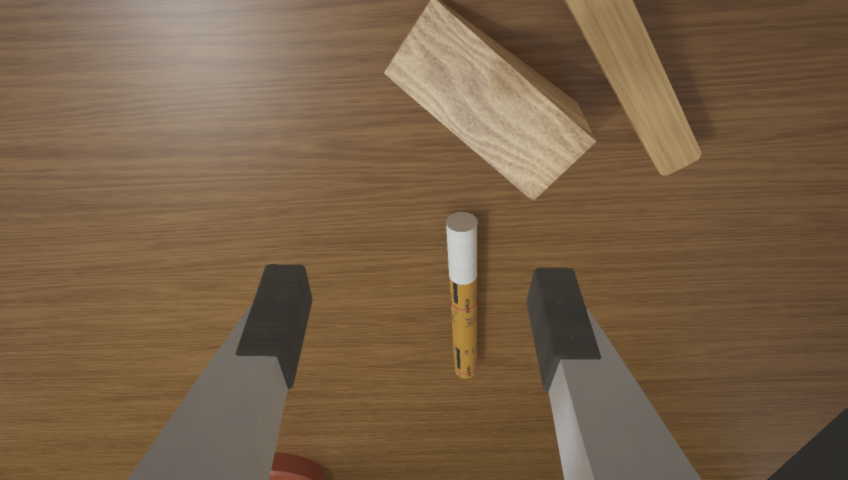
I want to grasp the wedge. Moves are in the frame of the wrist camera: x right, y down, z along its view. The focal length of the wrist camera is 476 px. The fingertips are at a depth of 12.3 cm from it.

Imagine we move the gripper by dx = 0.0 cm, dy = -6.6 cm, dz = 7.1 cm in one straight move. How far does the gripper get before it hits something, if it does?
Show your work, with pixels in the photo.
Path of the gripper's tip: (419, 284) to (422, 106)
Height above the table: 11.4 cm to 1.7 cm
After 9.1 cm, a finger hits the wedge at (514, 129).
Answer: About 9.1 cm

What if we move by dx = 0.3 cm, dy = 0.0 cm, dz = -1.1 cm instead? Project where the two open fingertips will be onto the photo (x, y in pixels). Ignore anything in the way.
(310, 287) and (551, 290)

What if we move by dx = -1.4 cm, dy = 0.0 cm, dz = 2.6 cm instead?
(285, 275) and (466, 277)

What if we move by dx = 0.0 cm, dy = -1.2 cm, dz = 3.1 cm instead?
(332, 238) and (508, 241)
